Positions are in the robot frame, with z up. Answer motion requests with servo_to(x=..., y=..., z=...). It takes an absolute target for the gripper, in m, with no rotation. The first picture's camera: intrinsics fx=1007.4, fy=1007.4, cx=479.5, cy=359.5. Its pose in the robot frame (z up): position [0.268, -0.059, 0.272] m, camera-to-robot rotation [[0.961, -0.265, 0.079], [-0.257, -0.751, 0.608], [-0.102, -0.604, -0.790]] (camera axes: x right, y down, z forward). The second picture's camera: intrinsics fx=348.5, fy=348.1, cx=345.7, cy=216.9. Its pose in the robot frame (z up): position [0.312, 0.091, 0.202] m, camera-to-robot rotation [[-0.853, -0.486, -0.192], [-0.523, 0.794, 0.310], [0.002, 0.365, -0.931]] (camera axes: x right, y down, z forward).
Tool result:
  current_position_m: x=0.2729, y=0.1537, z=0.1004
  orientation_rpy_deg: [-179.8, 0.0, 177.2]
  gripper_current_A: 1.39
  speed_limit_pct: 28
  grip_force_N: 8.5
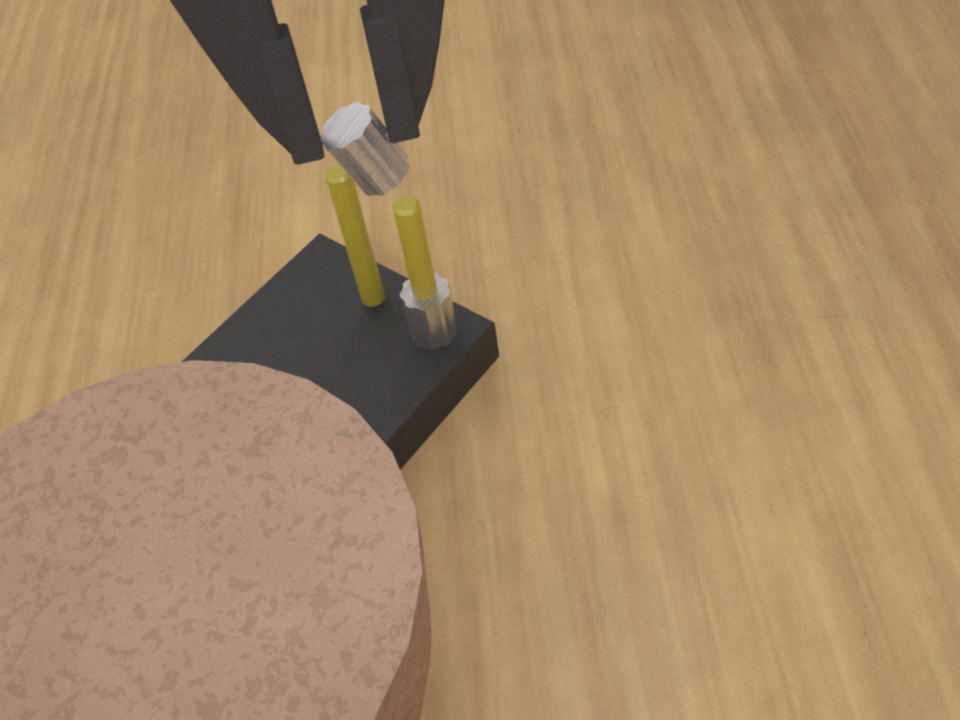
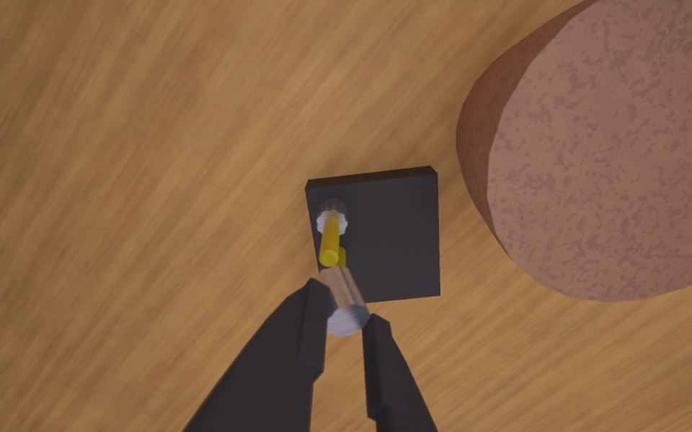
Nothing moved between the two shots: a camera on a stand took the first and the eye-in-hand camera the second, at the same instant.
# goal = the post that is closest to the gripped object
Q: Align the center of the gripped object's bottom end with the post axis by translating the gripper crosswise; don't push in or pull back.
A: servo_to(x=0.2765, y=0.1517, z=0.1004)
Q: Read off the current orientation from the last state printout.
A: [-179.8, 0.0, 177.2]
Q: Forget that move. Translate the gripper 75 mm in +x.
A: servo_to(x=0.3479, y=0.1537, z=0.1004)
